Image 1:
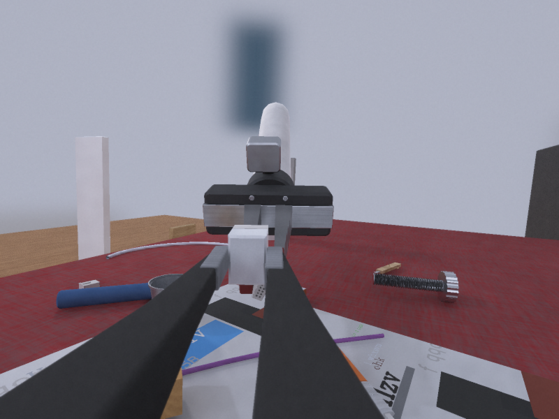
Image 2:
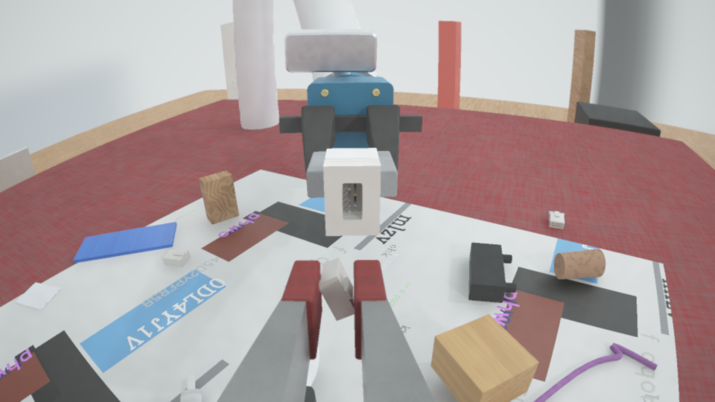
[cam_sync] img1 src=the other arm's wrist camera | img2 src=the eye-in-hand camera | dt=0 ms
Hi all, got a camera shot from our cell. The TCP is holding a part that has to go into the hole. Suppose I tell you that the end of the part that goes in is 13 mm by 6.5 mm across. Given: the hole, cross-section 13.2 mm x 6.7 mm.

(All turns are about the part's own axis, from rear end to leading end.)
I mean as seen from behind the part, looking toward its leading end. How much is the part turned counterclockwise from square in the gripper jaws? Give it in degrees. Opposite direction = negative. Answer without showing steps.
+23.6

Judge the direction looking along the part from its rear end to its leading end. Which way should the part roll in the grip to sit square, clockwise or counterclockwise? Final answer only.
clockwise

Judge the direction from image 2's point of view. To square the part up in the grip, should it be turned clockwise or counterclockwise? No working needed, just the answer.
clockwise
